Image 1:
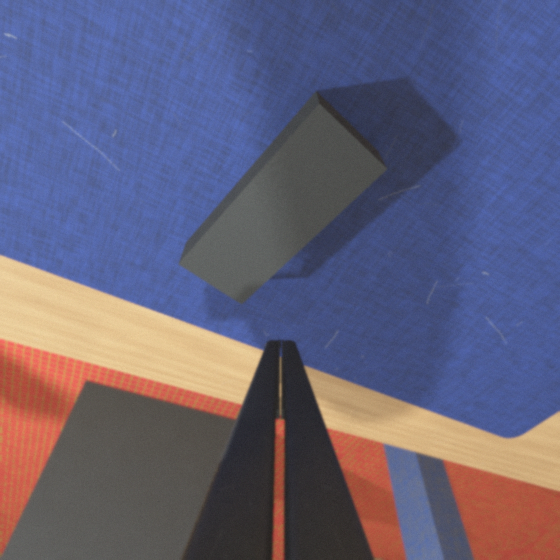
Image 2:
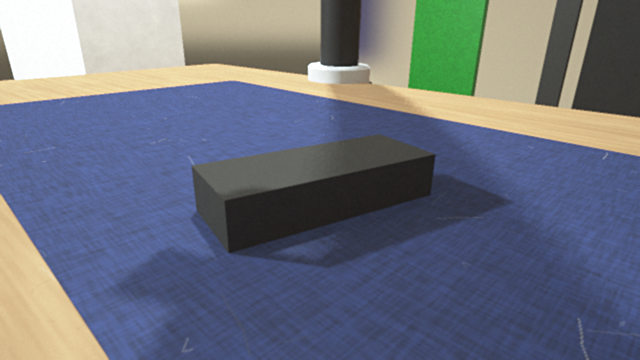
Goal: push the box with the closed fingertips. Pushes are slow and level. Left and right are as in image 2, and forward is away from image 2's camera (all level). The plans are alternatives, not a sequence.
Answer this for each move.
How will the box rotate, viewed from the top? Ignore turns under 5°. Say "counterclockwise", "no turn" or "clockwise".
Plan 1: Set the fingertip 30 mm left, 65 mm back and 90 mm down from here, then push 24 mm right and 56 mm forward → clockwise
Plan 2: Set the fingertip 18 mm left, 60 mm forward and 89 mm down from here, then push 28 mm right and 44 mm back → clockwise
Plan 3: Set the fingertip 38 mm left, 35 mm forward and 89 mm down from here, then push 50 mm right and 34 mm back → clockwise
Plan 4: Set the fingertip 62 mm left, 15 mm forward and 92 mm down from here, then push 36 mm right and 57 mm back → counterclockwise
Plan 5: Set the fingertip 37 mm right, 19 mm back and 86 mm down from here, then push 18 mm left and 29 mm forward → counterclockwise
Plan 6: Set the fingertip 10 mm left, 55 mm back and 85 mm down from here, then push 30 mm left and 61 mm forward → clockwise
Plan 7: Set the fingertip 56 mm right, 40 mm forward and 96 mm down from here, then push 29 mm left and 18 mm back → no turn
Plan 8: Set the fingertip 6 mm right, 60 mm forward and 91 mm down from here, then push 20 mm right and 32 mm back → clockwise
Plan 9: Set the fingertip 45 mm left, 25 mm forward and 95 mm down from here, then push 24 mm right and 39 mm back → counterclockwise
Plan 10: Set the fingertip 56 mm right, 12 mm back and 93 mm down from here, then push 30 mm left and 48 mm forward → counterclockwise
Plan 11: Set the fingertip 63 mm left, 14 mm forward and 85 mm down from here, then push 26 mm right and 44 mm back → counterclockwise
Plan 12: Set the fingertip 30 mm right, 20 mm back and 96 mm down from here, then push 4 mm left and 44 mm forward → counterclockwise
